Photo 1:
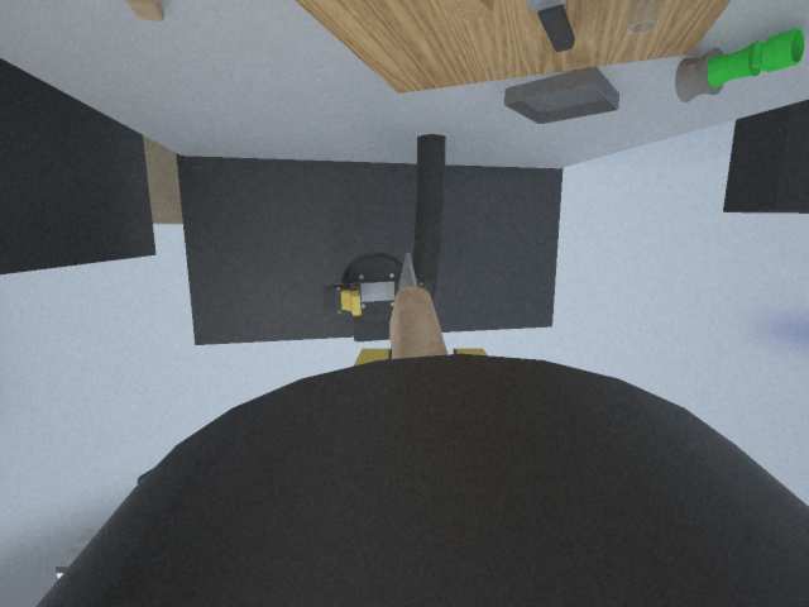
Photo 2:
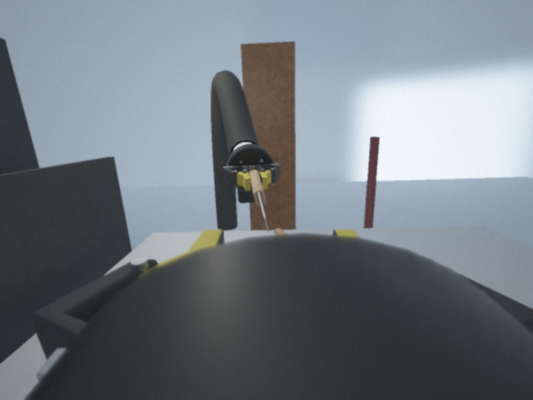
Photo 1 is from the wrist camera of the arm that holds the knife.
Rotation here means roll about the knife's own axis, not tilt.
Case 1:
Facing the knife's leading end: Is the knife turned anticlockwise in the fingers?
yes
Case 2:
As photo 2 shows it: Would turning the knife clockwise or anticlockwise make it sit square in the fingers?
clockwise
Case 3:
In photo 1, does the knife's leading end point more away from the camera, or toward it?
away
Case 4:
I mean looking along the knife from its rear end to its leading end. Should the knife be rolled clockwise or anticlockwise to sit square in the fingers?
anticlockwise
